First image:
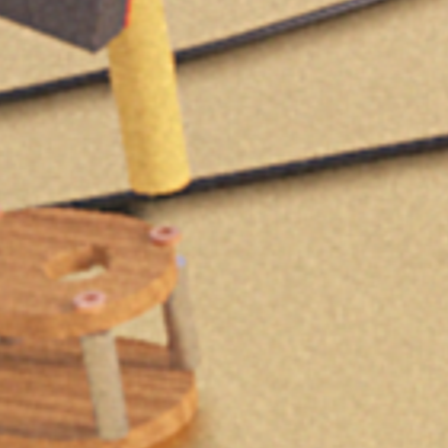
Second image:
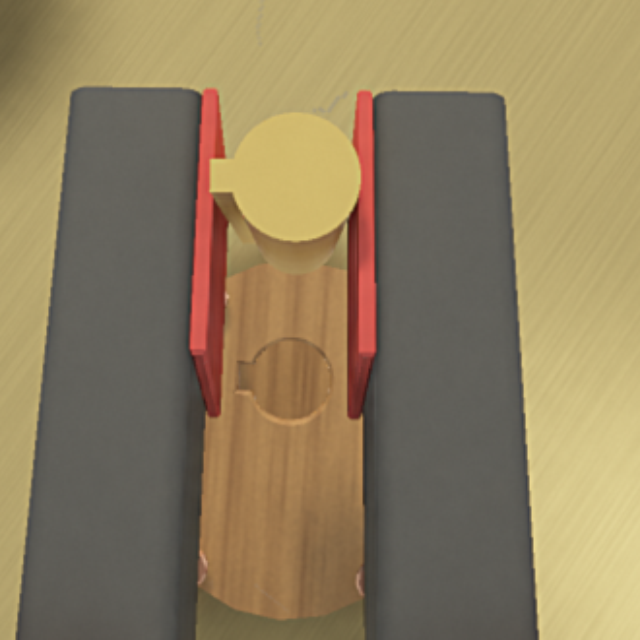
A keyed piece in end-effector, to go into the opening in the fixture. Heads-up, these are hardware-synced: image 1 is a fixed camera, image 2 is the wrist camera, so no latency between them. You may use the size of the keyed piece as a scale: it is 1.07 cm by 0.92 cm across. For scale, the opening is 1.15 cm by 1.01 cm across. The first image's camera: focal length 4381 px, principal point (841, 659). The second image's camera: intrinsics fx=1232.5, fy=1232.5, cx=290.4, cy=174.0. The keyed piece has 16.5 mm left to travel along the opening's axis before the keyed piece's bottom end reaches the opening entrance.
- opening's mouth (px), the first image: (77, 264)
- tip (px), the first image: (159, 179)
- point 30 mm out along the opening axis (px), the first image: (46, 86)
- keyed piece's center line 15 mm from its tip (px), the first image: (144, 88)
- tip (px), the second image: (296, 233)
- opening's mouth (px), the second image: (290, 381)
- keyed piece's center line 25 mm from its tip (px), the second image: (296, 212)
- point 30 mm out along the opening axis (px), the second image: (288, 392)
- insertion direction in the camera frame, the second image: [0.01, 0.13, 0.99]
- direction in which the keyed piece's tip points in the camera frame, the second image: [0.01, 0.13, 0.99]
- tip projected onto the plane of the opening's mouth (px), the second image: (296, 243)
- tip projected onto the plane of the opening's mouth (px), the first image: (175, 276)
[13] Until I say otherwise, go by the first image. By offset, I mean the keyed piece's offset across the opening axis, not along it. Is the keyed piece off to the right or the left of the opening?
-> It's off to the right.
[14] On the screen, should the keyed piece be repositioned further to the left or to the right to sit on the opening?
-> It should be repositioned further to the left.
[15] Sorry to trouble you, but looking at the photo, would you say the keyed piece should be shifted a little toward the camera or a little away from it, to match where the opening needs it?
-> away
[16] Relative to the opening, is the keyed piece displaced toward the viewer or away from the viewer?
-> Toward the viewer
